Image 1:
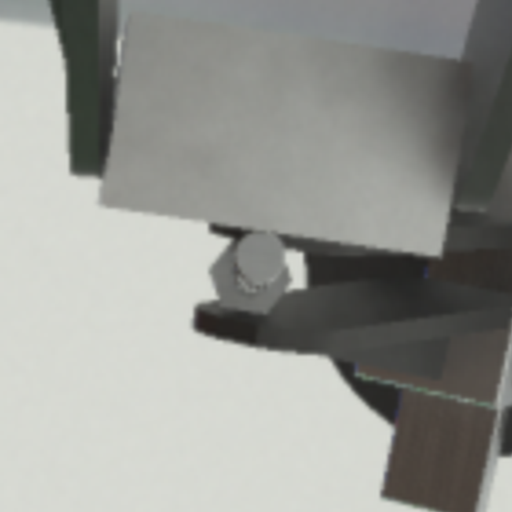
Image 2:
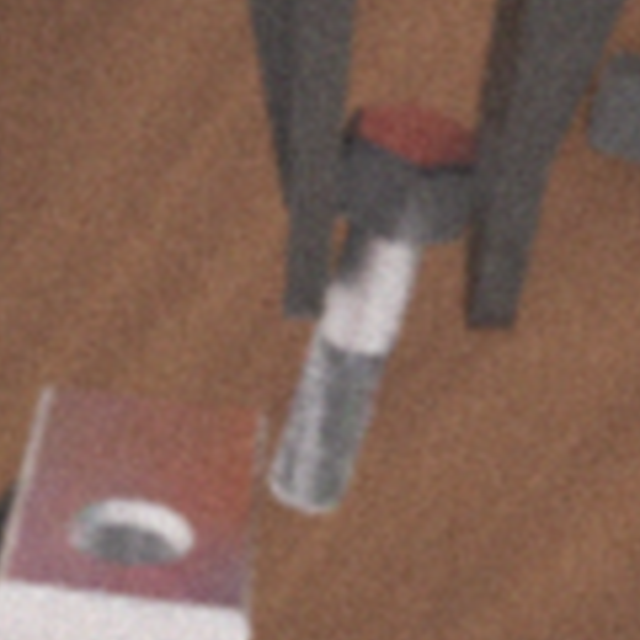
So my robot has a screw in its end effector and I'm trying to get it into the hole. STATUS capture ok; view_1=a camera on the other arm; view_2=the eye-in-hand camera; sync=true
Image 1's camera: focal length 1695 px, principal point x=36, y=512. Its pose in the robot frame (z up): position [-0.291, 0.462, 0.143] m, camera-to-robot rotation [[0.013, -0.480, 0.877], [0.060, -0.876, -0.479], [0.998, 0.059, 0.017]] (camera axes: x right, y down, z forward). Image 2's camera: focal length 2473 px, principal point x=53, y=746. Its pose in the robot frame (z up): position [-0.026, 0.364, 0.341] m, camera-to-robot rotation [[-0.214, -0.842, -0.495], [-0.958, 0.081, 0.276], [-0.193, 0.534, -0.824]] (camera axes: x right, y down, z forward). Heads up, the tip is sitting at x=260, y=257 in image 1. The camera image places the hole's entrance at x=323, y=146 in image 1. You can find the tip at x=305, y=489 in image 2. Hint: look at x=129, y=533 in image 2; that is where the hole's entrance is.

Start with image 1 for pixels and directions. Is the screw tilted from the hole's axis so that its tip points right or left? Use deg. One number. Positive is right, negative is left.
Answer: -4
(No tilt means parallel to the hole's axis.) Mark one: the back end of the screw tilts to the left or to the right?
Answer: right
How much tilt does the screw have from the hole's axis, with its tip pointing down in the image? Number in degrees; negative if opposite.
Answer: -8
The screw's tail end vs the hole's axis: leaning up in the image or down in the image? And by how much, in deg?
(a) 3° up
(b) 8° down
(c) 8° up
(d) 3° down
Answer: b
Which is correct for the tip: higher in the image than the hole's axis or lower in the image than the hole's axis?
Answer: lower
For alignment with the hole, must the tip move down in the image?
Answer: no
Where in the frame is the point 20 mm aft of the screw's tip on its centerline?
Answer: x=252, y=271
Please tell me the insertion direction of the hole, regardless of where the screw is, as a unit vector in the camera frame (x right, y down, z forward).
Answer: [-0.01, 0.19, -0.98]
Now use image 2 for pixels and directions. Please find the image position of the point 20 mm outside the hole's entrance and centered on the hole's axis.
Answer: x=156, y=291
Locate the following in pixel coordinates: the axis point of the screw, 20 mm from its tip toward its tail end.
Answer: x=377, y=263
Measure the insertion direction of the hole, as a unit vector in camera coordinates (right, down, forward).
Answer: [-0.08, 0.82, 0.57]
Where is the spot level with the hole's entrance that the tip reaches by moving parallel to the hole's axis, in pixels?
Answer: x=300, y=525
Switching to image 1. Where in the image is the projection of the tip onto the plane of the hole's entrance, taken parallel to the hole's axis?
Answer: x=263, y=258
